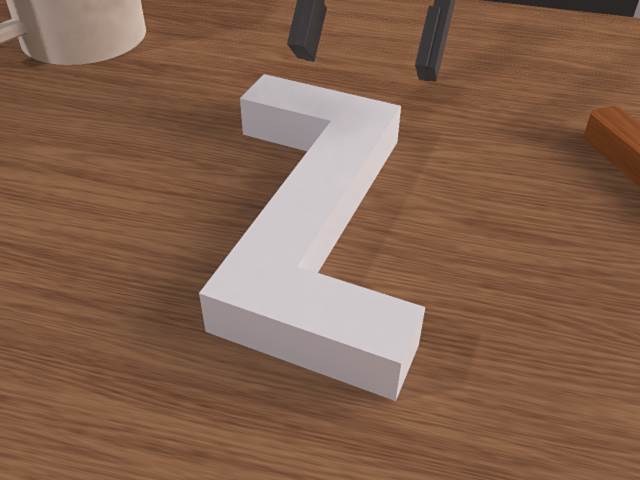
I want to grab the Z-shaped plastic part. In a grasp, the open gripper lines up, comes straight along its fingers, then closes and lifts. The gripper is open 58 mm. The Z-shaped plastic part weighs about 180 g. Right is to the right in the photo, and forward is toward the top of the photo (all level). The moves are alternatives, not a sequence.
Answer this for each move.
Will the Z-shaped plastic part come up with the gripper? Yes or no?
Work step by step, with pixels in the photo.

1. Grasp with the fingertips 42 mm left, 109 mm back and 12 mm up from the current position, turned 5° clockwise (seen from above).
Open fingertips: (206, 153) and (338, 190)
Their height above the table: 65 mm
Way in: clear.
Between the pads: nothing. They close 46 mm to the side of it.
Answer: No

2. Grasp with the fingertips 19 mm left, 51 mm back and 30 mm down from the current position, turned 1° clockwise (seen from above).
Open fingertips: (272, 156) and (382, 180)
Their height above the table: 23 mm
Way in: clear.
The fingers overlap it by 13 mm from their tips.
Width at the pads: 30 mm
Once gripped, the pads press on it about 5° from head-on.
Weight: about 180 g
Center of mass: (316, 203)
The pads can hold that.
Answer: Yes

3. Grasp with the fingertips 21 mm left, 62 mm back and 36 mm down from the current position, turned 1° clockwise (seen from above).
Open fingertips: (267, 180) and (378, 204)
Their height above the table: 17 mm
Way in: clear.
The fingers overlap it by 22 mm from their tips.
Width at the pads: 31 mm
Once gripped, the pads press on it head-on.
Weight: about 180 g
Center of mass: (316, 203)
The pads can hold that.
Answer: Yes
